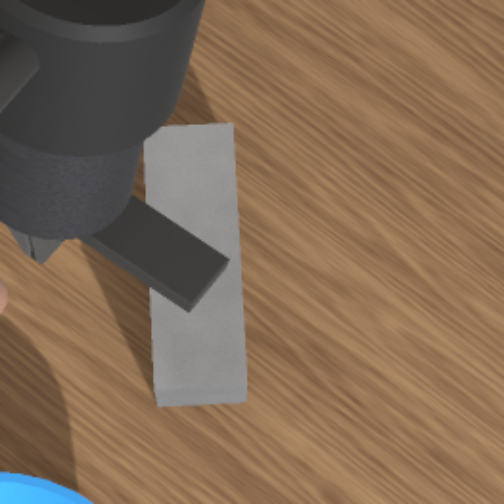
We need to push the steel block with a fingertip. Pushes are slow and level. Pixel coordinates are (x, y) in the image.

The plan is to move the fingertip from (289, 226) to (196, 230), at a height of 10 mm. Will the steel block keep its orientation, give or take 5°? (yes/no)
no
